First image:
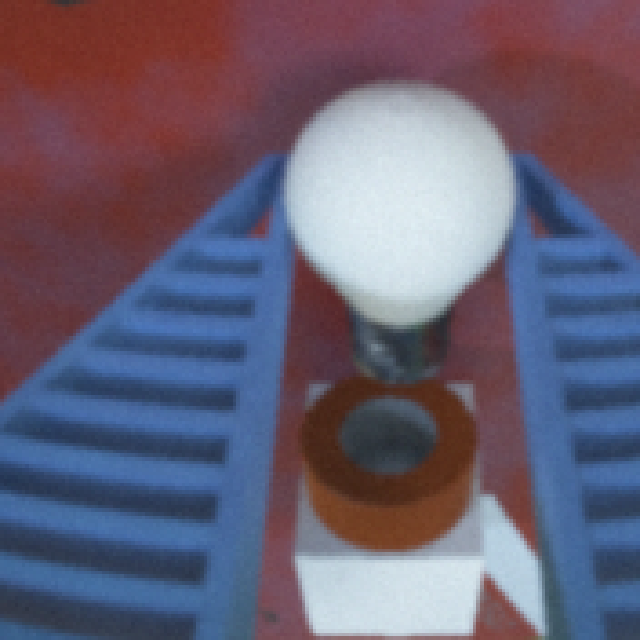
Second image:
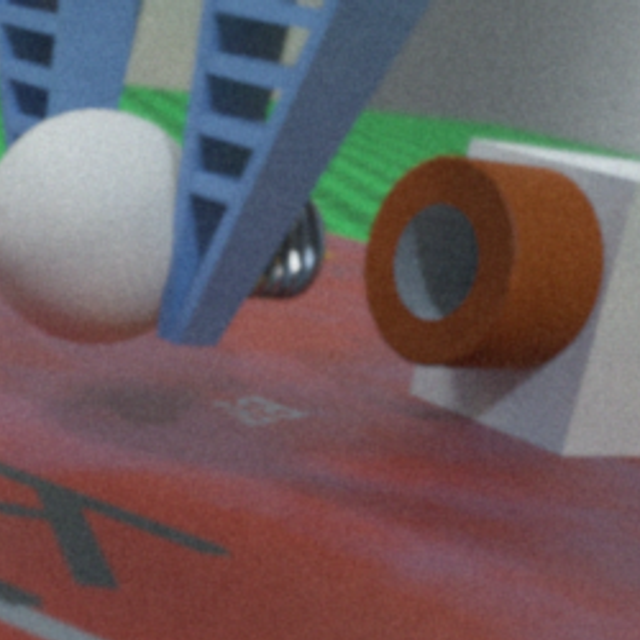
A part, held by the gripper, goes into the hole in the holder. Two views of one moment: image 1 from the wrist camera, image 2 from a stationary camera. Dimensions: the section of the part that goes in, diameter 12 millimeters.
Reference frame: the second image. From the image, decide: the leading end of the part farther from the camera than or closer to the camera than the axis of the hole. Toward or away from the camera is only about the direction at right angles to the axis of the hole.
Farther

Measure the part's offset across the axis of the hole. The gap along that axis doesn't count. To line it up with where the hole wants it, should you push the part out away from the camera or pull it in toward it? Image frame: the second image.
Pull in
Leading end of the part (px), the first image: [400, 348]
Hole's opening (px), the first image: [388, 434]
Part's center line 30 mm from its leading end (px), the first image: [400, 163]
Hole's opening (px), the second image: [435, 261]
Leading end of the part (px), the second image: [292, 246]
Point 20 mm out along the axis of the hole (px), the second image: [303, 250]
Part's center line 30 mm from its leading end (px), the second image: [62, 226]
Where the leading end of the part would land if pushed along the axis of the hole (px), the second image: [426, 257]
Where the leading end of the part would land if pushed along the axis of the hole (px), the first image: [400, 435]

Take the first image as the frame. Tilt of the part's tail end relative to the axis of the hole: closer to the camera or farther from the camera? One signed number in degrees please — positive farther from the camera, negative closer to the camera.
0

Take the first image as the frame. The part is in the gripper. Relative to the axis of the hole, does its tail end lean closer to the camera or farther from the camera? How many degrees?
0°

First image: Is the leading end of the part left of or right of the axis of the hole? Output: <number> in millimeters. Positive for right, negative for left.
2

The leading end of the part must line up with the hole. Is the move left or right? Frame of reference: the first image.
Left
